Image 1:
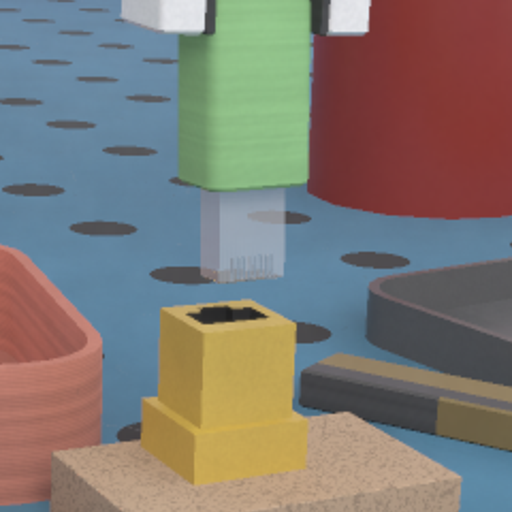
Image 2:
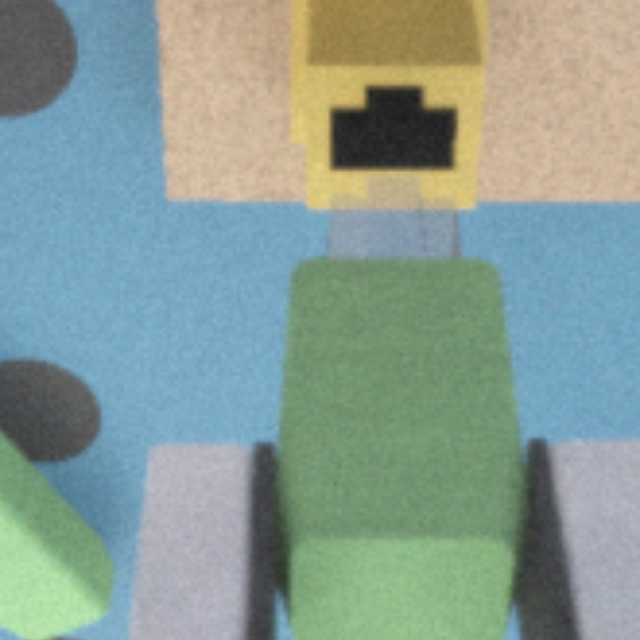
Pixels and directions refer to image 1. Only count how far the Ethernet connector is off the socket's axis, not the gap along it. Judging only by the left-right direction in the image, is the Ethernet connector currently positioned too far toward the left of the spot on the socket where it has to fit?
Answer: No
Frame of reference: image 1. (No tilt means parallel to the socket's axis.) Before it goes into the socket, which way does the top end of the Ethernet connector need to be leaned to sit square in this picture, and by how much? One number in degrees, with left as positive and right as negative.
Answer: -2°
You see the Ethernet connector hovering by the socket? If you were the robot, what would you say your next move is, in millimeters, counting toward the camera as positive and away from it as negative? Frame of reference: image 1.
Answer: -4.4 mm
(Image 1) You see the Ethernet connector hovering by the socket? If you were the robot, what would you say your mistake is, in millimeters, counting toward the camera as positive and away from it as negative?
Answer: +4.4 mm
